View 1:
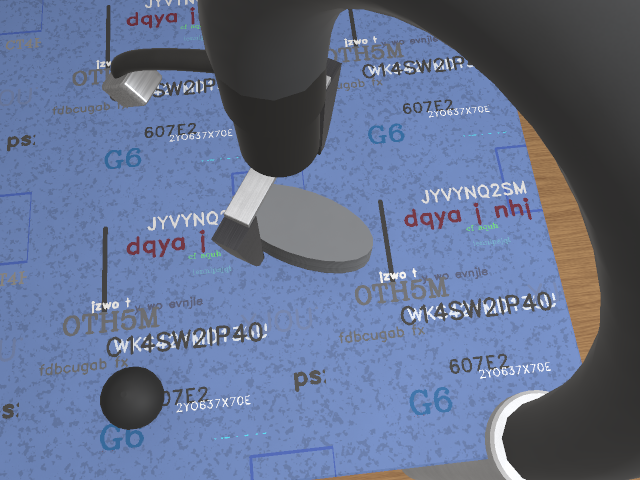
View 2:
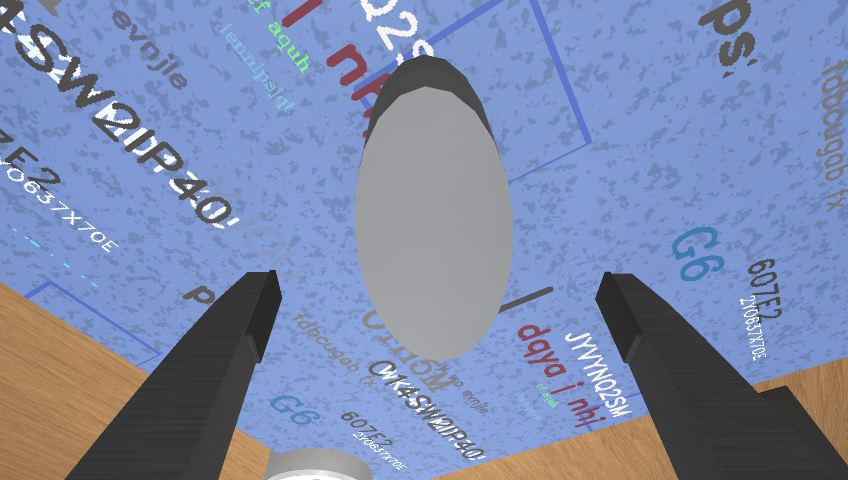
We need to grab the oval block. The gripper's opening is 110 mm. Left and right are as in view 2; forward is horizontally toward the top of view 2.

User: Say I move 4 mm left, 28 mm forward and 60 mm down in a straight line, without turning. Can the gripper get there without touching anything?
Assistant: Yes.
